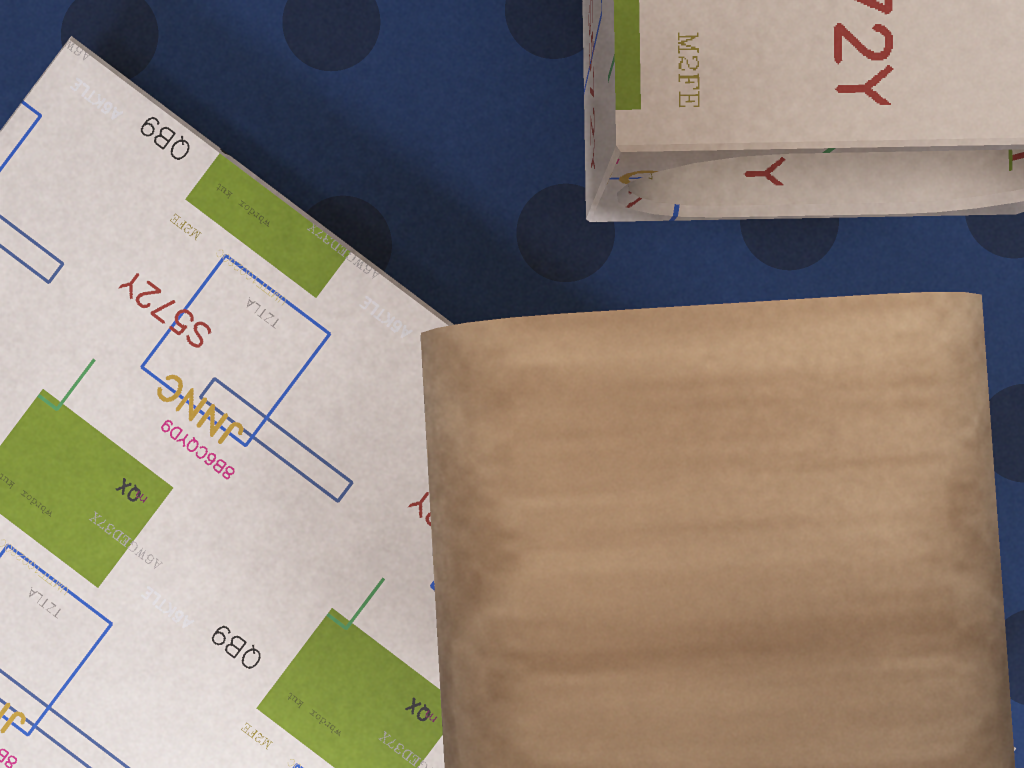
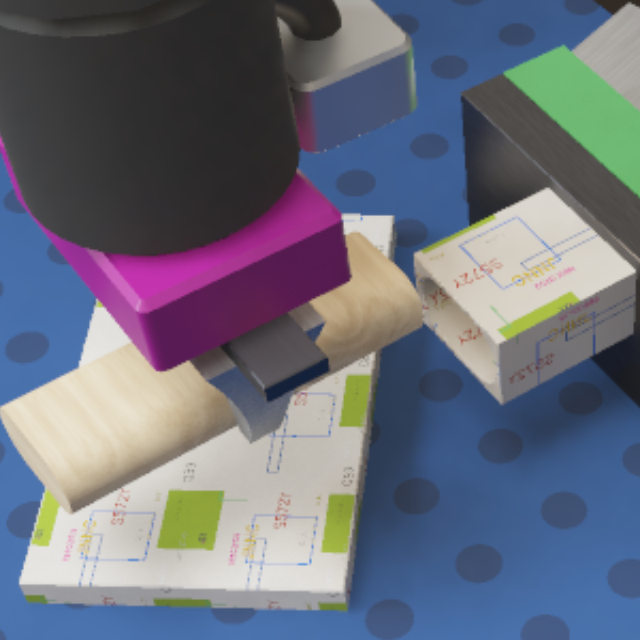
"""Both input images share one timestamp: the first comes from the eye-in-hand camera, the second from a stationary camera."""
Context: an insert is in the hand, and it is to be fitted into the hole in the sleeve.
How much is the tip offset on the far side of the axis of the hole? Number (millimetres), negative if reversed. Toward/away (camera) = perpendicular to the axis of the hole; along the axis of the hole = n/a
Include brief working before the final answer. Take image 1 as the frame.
Image 1: tip at (689, 320), hole at (853, 188)
Image 2: tip at (385, 279), hole at (456, 329)
Let g be the gap along the axis, d the offset away from image 1's camera, and s the offset to the right in image 1
s ≈ -12.8 mm
In image 1 it looks 8.3 mm out along the axis: 0.98 g + 0.21 d + 0.02 s = 8.3
In image 2 it looks -23.3 mm across the axis (down is positive): 0.84 d + 0.54 s = -23.3
Solving: g = 12.9 mm, d = -19.5 mm
Answer: -19.5

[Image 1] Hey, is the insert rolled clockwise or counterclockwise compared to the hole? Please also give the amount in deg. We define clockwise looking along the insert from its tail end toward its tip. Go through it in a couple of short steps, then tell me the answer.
Across its tip, its midline runs from (424, 336) to (959, 304)
Matched to the hole, that would run from (423, 336) to (956, 304)
So it's rolled about 1° counterclockwise
Answer: counterclockwise, 1 degree

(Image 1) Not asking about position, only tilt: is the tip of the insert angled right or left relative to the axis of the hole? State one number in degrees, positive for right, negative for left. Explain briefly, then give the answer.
Tip at (689, 320)
20 mm back along its center line: (706, 594)
If it were straight, that would be at (693, 593)
The difference has a component of 13.1 px right
At about 14.0 px/mm, that's 13.1 / 14.0 = 0.9 mm
Its tail end leans asin(0.9 / 20) = 3° that way, so its tip points left
Answer: -3

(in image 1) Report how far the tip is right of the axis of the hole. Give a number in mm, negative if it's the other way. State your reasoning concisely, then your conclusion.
Tip at (689, 320), hole at (853, 188)
Gap along the axis ≈ 12.8 mm
Pushed straight in, it lands at (686, 146)
Its miss has a component of 164.8 px left
Scale that way ≈ 12.85 px/mm
Offset = 164.8 / 12.85 = 12.8 mm
Answer: -12.8
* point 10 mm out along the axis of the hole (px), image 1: (855, 298)
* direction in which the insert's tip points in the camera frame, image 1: [-0.06, -1.00, 0.02]
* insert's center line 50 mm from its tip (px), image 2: (244, 352)
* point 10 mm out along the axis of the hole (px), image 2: (429, 343)
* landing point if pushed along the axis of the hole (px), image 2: (421, 261)
